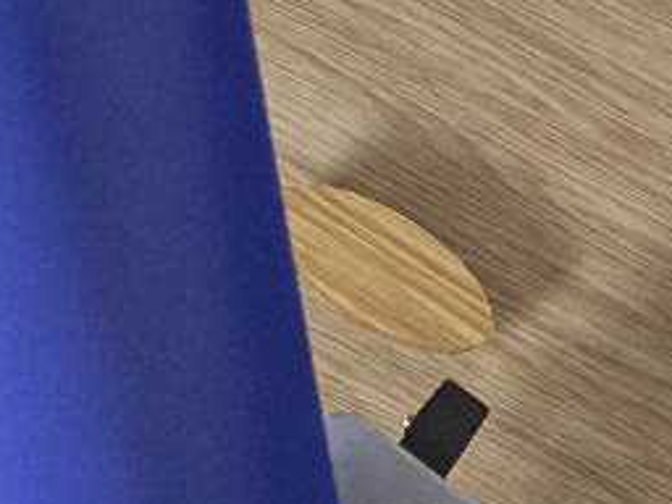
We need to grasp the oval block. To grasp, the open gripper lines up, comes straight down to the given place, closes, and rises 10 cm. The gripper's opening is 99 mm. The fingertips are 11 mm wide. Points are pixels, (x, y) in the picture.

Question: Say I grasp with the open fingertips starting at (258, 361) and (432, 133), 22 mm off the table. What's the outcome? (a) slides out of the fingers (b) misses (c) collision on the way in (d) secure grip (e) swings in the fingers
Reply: d
